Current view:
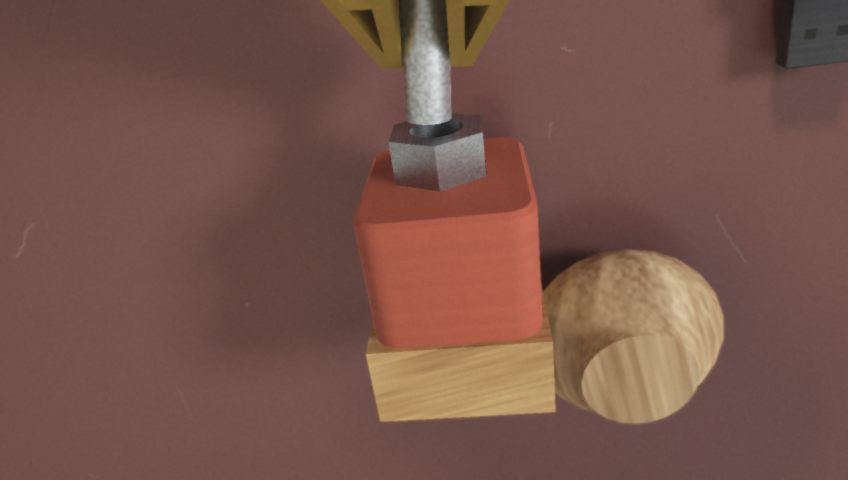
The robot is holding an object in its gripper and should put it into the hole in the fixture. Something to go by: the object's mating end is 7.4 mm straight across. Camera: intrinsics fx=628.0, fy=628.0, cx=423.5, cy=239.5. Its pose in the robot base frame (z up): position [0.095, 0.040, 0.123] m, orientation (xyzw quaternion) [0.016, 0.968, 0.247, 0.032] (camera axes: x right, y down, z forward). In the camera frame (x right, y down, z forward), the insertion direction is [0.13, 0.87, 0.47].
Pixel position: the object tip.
[428, 118]
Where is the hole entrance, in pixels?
[436, 128]
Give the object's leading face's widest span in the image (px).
46 px
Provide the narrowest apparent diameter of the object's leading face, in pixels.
12 px
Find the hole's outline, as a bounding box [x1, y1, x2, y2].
[409, 119, 462, 137]
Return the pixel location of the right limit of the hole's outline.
[462, 124]
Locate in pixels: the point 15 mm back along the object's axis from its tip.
[424, 19]
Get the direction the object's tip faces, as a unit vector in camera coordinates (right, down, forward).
[0.04, 0.90, 0.44]
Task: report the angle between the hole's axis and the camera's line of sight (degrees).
72°
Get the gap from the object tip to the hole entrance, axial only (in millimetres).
2 mm
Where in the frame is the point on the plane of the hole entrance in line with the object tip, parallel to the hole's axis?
[429, 128]
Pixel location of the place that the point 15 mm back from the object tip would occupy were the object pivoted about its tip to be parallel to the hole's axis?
[415, 20]
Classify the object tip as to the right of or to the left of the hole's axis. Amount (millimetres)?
Left, 1 mm
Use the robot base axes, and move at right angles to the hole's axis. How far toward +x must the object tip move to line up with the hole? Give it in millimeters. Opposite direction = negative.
-1
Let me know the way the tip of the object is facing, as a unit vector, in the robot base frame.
[0.00, 1.00, 0.04]
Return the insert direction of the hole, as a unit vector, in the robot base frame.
[-0.08, 1.00, 0.00]
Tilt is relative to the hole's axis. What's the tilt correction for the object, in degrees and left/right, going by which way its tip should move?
5° right
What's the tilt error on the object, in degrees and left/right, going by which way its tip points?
5° left
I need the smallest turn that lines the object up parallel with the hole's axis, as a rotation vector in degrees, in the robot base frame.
[-2, 0, 5]
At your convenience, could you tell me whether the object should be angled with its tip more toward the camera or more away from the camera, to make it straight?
Away
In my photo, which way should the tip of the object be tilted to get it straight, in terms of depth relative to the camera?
Away from the camera
